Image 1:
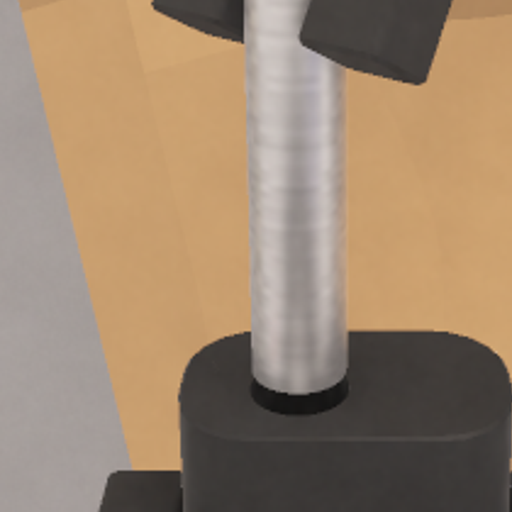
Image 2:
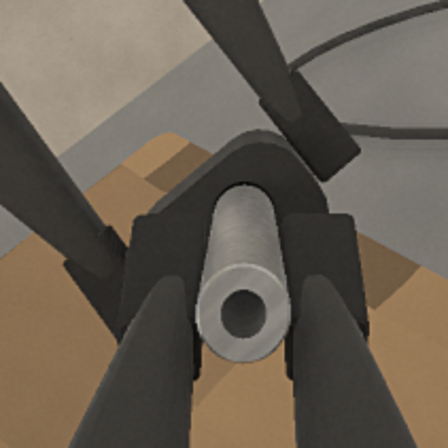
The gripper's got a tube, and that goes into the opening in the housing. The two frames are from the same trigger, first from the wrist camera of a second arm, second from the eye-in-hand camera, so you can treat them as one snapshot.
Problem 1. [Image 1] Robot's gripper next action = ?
It's lined up and straight, so slide it straight in.
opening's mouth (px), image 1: [299, 387]
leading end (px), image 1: [299, 367]
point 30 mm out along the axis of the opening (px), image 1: [296, 116]
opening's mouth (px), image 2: [244, 214]
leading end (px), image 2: [244, 216]
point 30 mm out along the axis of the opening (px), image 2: [243, 247]
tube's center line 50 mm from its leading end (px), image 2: [243, 282]
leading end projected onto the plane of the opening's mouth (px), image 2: [244, 214]
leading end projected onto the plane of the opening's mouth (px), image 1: [299, 387]
